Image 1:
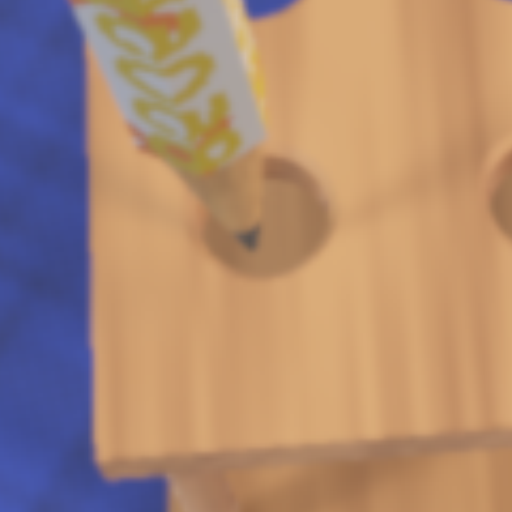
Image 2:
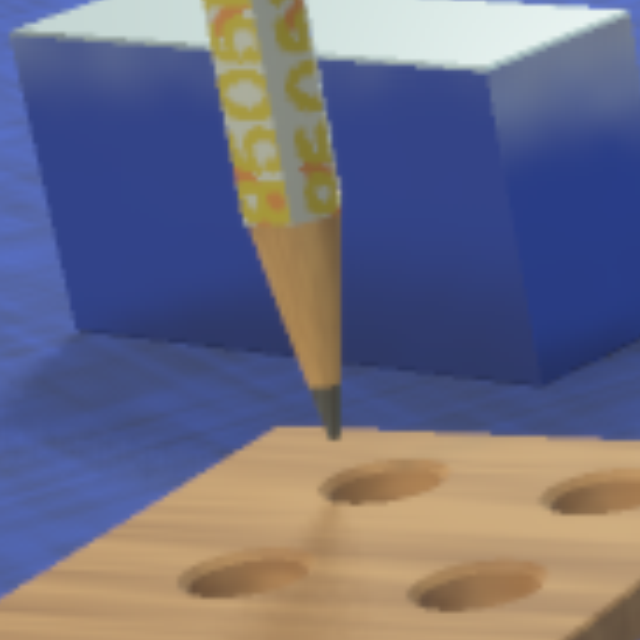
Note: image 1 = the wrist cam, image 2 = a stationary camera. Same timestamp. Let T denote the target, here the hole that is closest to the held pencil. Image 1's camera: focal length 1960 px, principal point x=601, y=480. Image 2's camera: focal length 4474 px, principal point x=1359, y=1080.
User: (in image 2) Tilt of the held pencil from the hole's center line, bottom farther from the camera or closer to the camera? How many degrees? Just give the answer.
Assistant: closer, 2°
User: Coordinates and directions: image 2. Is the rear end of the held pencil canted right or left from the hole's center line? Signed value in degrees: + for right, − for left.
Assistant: 1
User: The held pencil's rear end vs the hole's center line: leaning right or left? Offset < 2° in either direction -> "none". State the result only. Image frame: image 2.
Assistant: none
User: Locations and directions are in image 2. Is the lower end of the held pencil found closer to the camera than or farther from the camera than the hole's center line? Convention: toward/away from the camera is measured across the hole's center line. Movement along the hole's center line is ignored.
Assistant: farther
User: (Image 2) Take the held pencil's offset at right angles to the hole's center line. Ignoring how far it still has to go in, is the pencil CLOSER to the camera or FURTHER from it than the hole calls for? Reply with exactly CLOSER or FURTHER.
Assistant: FURTHER
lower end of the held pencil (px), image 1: x=252, y=244
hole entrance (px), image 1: x=261, y=209
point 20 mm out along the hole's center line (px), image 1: x=232, y=91
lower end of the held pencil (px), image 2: x=334, y=438
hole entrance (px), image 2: x=384, y=481
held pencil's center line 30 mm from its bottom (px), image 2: x=280, y=141
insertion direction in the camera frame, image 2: [0.08, 0.89, 0.46]
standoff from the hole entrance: 4.1 mm
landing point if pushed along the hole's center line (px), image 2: x=342, y=477
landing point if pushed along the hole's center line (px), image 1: x=257, y=265
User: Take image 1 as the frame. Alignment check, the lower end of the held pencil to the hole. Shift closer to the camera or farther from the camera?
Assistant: farther
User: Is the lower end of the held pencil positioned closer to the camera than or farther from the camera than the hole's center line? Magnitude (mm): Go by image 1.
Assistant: closer, 5.1 mm
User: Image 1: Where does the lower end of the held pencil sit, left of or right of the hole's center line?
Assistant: left
